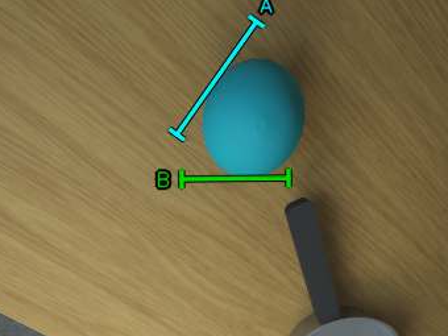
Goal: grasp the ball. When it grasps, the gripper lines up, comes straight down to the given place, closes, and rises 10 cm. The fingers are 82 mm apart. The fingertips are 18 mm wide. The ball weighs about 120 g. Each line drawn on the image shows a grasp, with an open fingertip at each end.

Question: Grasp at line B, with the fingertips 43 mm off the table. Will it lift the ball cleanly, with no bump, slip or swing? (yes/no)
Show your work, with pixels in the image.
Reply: Open fingertips: [181, 179] and [288, 177]
Way in: clear.
The fingers overlap it by 17 mm from their tips.
They only catch its edge, so the first finger pushes it aside.
Answer: no
